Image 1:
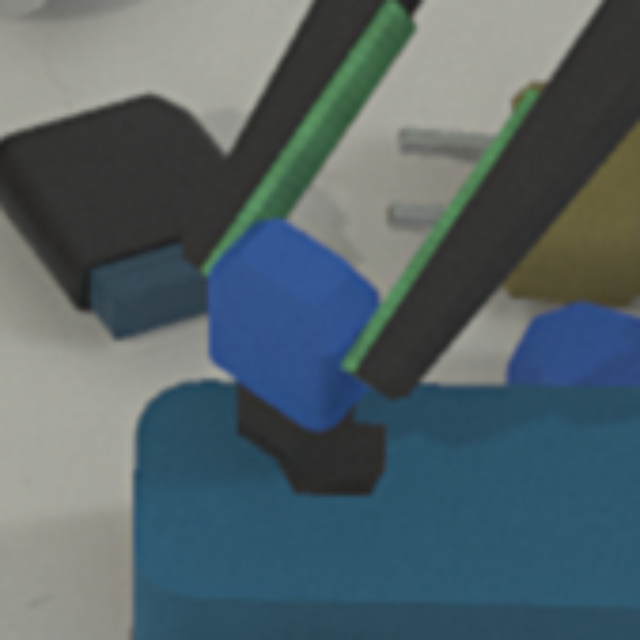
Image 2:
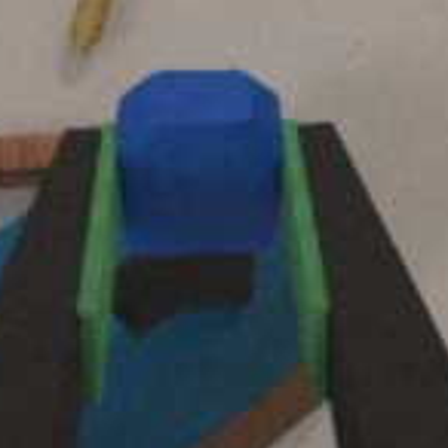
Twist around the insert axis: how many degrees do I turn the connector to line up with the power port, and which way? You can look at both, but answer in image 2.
38°, counterclockwise
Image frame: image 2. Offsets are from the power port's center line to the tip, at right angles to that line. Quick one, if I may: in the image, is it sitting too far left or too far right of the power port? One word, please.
right
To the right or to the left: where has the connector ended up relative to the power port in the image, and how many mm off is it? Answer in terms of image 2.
To the right, 7 mm
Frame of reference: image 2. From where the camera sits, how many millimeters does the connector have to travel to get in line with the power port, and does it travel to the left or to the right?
7 mm, to the left
